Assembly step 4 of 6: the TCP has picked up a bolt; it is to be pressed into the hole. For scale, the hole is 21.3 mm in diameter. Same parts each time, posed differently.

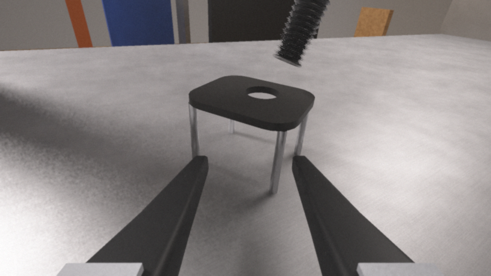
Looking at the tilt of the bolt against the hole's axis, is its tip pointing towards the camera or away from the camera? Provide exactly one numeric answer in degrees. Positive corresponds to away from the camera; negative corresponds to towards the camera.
-10
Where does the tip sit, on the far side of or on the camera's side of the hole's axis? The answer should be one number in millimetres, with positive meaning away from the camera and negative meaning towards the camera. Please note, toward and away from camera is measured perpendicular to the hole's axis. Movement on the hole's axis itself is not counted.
11.4
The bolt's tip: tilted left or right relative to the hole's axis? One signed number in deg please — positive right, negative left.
-16
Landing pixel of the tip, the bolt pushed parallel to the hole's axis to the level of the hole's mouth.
(282, 88)

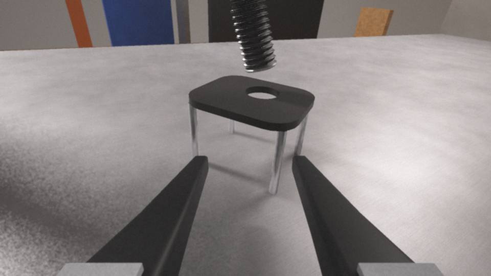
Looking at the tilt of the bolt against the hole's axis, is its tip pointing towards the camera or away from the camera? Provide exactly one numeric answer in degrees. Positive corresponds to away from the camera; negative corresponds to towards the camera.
-1
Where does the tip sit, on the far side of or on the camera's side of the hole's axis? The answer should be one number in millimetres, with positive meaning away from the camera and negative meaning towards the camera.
2.1
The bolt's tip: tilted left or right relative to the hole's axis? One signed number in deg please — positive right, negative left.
17
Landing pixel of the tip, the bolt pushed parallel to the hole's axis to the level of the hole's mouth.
(258, 90)

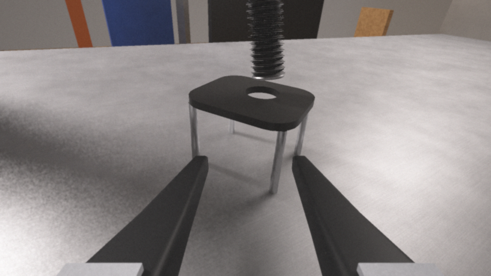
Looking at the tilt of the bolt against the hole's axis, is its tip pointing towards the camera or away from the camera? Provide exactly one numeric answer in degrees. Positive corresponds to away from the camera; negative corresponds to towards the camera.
-6
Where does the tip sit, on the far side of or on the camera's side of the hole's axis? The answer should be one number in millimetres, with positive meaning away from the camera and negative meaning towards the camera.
-2.3
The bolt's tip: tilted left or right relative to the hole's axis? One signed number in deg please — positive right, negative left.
9
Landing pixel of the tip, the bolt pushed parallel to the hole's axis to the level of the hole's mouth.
(266, 93)

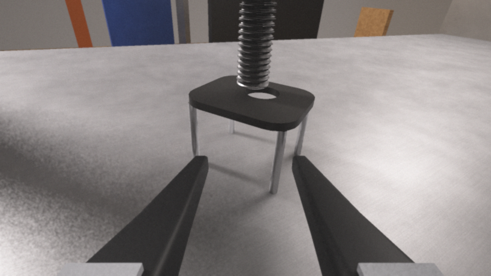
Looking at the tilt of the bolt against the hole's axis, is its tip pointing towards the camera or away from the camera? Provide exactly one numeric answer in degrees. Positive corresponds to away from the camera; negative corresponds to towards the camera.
0
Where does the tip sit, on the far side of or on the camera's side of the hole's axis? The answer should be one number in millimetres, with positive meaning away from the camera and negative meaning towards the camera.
0.7
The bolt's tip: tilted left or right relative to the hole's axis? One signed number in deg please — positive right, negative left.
0
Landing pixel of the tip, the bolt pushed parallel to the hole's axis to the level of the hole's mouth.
(251, 90)

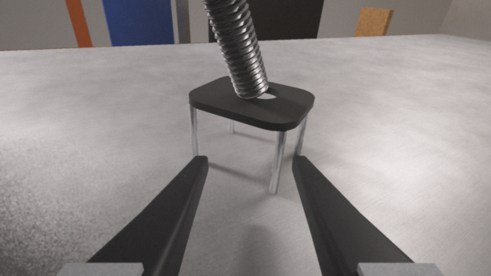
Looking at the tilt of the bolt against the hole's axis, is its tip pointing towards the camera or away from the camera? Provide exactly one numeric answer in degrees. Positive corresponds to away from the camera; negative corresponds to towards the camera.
17
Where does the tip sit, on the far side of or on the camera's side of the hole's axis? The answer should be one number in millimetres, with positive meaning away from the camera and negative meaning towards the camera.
-7.0
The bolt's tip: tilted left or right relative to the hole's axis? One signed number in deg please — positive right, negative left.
17
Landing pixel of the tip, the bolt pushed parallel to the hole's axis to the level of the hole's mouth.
(252, 95)

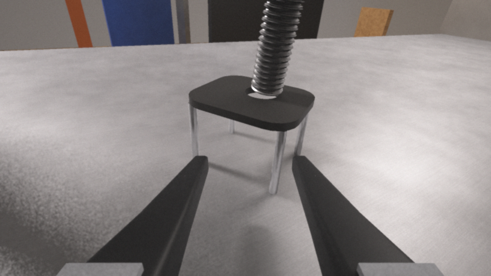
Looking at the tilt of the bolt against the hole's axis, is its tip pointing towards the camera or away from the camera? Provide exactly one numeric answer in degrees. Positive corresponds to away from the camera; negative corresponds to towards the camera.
4
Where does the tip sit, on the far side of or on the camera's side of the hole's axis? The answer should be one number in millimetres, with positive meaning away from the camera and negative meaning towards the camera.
0.6
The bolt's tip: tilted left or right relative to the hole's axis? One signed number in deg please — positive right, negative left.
-5
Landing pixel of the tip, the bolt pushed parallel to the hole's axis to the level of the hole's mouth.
(266, 92)

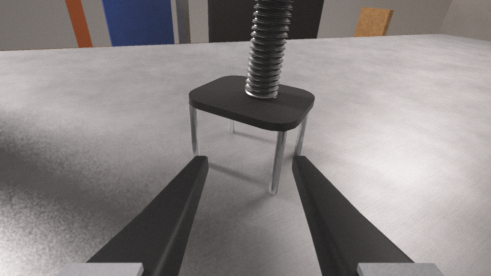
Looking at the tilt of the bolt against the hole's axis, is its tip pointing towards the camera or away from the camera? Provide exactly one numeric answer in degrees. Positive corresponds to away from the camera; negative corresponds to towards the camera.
1
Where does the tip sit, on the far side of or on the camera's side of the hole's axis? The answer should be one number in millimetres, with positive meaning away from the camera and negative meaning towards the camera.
-3.5
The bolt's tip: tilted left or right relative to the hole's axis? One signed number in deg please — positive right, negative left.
-3
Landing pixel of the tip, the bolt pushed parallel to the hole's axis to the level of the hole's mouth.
(260, 94)
